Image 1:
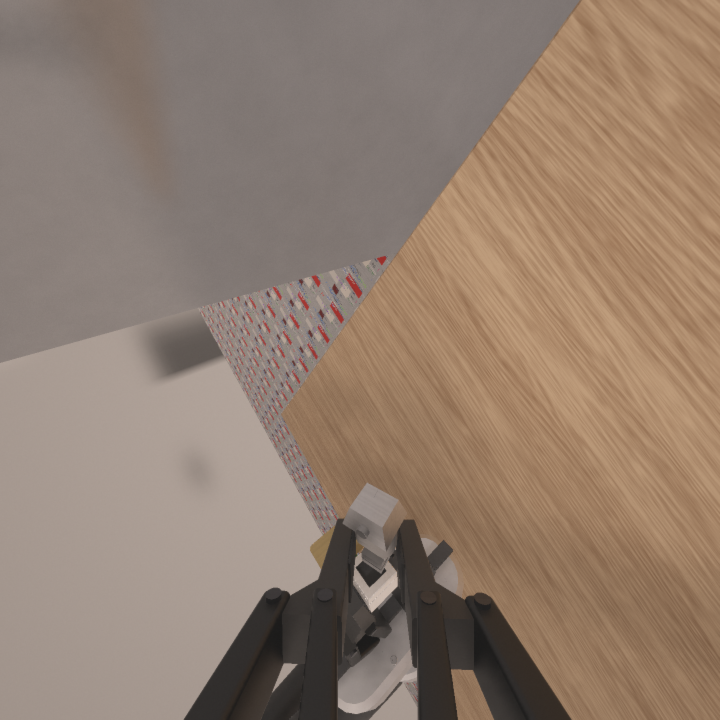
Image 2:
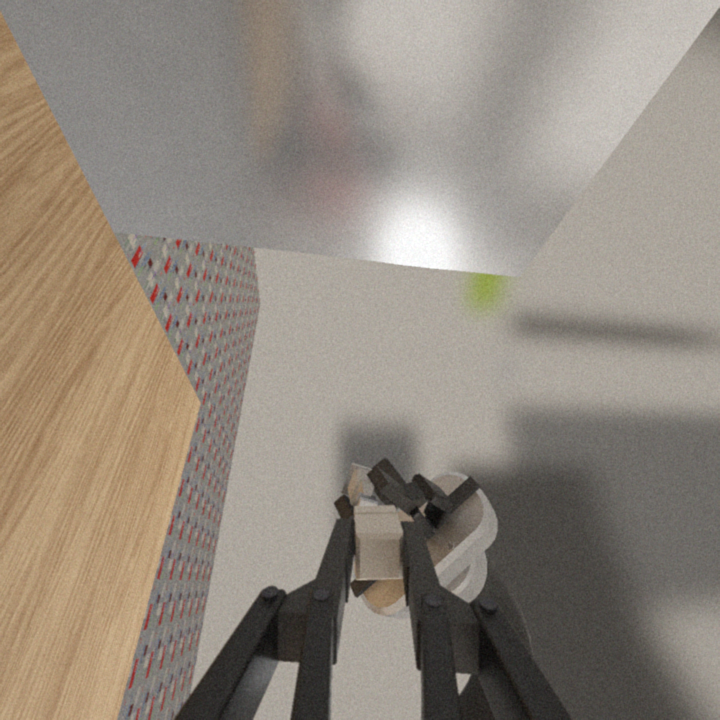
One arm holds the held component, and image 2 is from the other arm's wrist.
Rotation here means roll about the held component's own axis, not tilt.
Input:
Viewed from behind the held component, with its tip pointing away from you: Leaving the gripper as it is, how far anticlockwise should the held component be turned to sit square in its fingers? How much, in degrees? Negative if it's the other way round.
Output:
+32
